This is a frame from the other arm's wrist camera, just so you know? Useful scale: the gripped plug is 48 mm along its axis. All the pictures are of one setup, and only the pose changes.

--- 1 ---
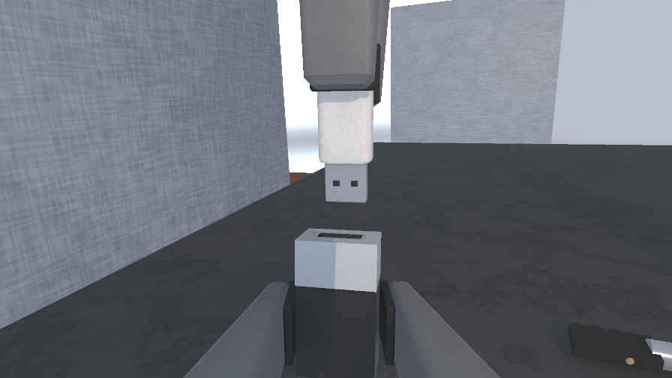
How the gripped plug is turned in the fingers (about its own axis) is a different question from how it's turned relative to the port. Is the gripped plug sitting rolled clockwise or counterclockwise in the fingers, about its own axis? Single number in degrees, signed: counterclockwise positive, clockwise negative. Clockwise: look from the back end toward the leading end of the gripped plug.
0

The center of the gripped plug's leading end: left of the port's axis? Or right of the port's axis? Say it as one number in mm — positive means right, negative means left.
+1.9

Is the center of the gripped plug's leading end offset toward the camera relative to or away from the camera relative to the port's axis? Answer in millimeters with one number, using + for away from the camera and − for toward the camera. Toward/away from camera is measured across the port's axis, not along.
+4.9

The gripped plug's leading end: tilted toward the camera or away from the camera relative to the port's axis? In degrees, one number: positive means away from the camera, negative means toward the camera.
+7

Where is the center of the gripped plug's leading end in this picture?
[346, 200]

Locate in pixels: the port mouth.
[340, 235]

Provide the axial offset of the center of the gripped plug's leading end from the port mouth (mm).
9.7 mm

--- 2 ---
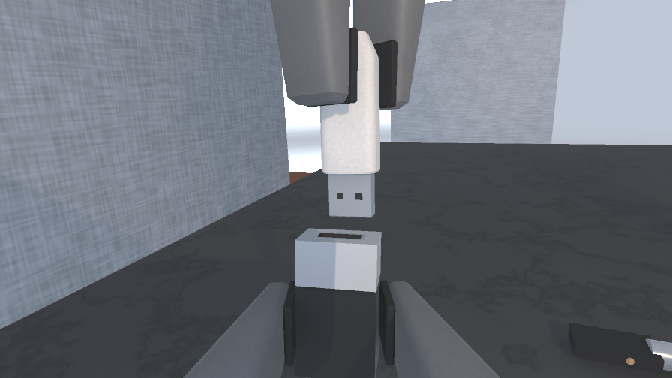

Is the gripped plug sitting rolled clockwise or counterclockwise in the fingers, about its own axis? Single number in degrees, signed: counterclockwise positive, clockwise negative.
+27

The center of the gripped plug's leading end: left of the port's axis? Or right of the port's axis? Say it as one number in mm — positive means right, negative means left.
+3.4

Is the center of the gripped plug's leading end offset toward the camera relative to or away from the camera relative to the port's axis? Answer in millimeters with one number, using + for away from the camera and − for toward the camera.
-3.6

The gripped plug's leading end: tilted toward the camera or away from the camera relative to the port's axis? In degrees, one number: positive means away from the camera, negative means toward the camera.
0

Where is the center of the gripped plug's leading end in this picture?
[352, 215]

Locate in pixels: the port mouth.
[340, 235]

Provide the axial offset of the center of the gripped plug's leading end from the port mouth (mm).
6.7 mm

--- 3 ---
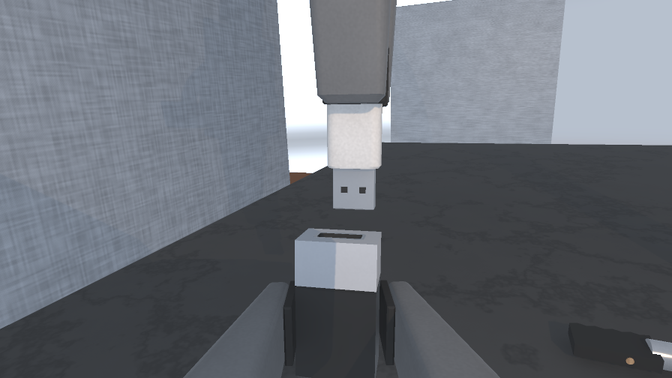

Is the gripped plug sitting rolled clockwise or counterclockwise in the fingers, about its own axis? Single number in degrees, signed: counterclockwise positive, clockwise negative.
0

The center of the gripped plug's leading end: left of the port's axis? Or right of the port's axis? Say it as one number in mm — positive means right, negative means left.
+4.0

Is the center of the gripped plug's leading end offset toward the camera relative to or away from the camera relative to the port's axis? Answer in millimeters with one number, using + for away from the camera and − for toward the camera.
+3.1

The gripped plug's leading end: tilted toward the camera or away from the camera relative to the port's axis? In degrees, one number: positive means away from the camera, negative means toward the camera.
+1

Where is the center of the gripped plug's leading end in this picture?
[354, 208]

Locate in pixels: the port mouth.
[340, 235]

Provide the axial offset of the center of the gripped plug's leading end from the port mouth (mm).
7.7 mm

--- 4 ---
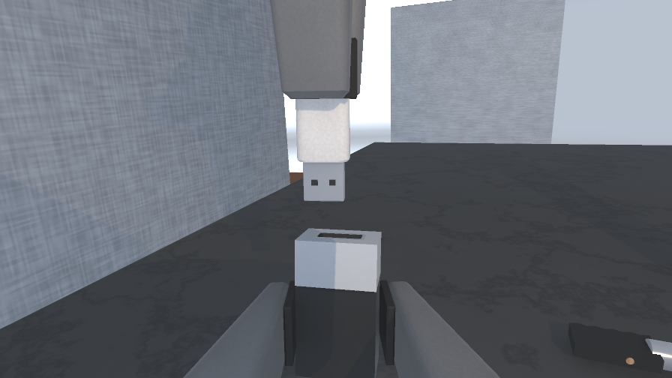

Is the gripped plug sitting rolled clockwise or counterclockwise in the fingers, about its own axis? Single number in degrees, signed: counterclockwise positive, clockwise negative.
+6

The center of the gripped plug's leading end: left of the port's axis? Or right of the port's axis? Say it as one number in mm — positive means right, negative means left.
-4.6

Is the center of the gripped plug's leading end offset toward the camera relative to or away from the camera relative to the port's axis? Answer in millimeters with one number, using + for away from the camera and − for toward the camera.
+6.1

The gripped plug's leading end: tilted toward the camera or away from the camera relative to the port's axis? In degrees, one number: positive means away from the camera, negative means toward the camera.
+5

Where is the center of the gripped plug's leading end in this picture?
[324, 199]

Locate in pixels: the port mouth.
[340, 235]

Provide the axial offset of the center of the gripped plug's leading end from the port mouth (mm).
9.7 mm

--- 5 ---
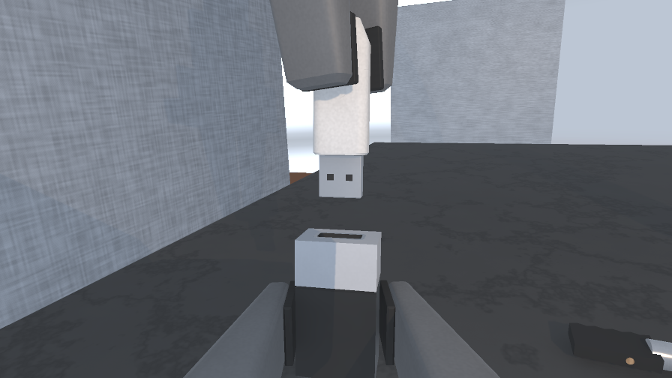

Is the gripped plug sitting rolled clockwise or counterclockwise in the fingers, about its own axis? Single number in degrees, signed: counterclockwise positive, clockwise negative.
+22

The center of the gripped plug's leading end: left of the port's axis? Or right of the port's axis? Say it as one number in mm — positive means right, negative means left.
+0.2

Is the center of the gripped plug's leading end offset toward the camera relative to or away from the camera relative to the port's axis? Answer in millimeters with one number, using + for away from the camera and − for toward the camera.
0.0

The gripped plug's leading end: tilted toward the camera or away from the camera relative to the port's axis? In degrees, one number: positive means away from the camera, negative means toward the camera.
0

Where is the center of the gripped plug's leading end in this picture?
[341, 196]

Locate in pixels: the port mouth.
[340, 235]

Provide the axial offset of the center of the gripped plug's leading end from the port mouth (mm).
11.5 mm

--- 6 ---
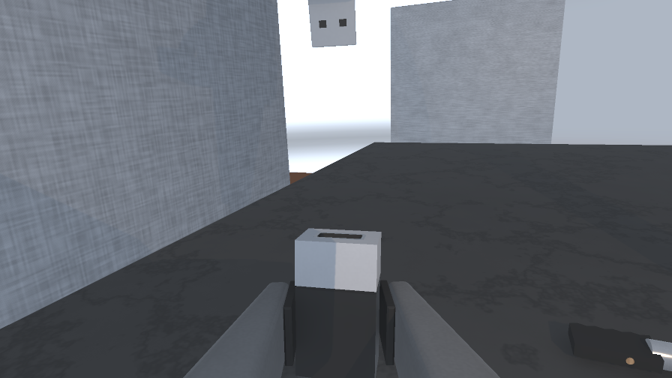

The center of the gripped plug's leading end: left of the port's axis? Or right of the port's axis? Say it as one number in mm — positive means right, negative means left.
-1.9

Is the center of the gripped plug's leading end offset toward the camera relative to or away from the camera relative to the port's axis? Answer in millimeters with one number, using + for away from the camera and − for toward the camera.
+0.4

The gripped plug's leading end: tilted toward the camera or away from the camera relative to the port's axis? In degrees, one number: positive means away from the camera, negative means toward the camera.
+19

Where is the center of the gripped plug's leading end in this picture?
[334, 45]

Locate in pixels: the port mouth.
[340, 235]

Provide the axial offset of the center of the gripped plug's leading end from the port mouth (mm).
53.1 mm

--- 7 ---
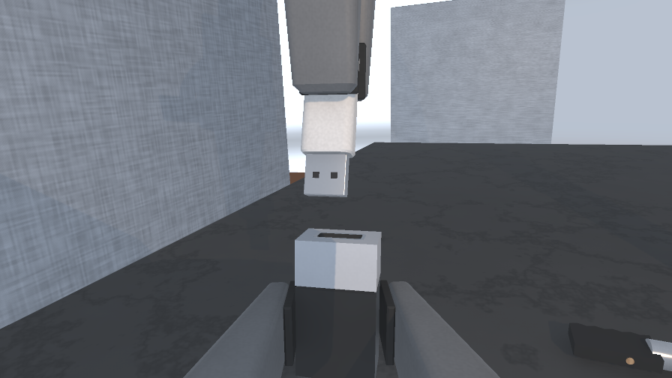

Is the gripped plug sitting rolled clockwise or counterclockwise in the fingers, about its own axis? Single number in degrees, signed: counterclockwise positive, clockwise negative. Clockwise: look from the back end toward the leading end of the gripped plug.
0

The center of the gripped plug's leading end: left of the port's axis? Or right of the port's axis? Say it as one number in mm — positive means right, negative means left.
-4.2

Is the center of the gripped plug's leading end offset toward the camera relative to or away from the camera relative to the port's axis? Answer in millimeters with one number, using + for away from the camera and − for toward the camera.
+0.8

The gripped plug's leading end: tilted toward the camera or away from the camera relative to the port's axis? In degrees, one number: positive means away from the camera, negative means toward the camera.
-14

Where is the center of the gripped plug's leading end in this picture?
[325, 195]

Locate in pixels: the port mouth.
[340, 235]

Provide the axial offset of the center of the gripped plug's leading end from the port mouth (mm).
11.5 mm

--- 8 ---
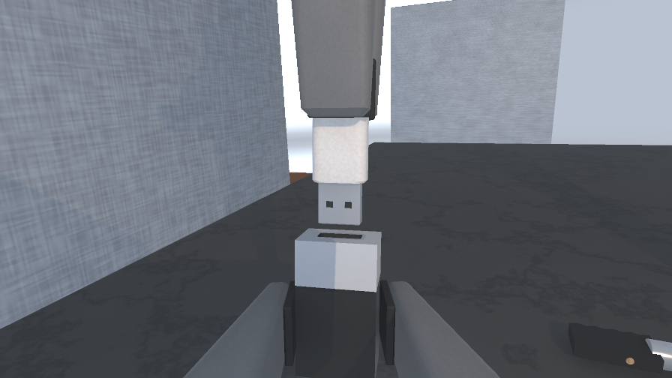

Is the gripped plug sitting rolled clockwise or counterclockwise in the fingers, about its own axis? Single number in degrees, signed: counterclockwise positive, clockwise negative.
0

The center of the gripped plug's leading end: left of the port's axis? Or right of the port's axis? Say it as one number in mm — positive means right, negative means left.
0.0

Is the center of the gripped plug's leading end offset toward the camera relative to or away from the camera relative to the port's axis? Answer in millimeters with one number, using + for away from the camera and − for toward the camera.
0.0

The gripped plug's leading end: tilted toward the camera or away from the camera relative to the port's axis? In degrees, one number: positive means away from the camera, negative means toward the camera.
0

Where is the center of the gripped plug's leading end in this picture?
[340, 223]

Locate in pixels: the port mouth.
[340, 235]

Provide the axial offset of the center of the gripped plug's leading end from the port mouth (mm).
3.8 mm
